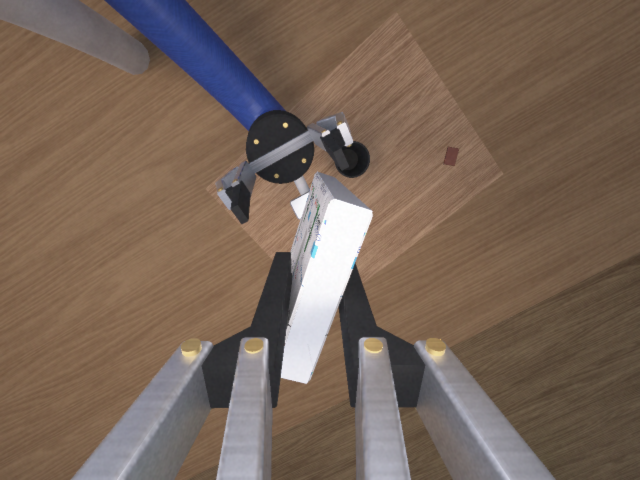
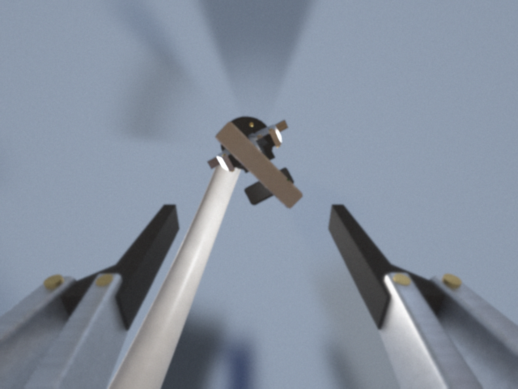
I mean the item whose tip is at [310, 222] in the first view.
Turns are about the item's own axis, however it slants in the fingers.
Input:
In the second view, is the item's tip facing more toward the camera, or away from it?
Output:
toward

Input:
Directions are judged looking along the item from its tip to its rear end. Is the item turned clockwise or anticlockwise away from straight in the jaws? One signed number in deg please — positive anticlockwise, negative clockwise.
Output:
18

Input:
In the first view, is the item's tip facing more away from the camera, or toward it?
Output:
away
